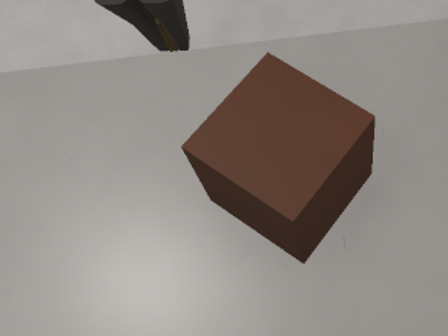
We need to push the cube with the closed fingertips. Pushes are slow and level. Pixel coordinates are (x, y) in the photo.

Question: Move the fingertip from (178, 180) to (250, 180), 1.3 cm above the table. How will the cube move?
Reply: It slides, and turns counterclockwise by about 10° (seen from above).
